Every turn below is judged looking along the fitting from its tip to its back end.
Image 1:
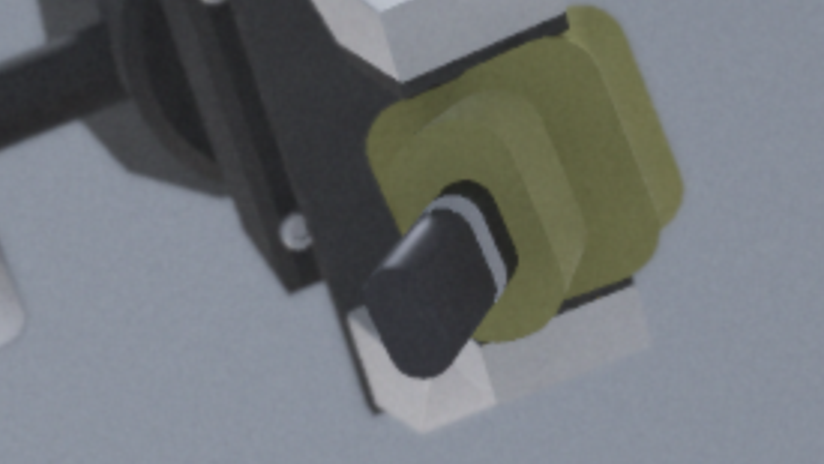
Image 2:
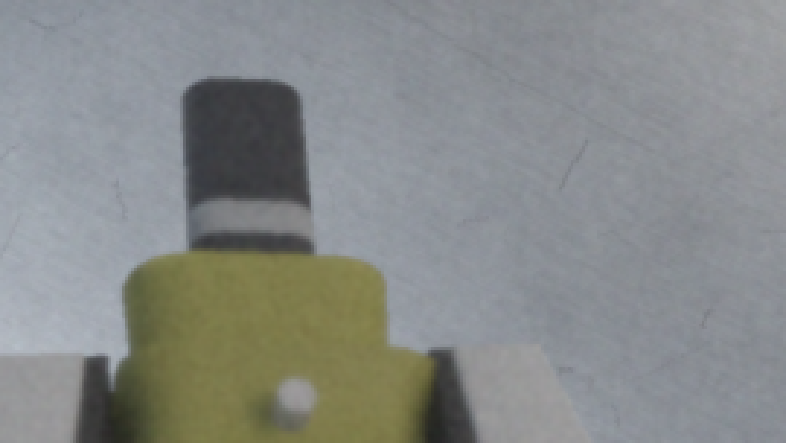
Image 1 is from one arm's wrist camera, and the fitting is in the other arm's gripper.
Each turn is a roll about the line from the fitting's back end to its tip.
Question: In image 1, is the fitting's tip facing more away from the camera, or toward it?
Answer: Toward

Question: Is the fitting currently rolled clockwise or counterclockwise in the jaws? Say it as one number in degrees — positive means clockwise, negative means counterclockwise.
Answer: -8
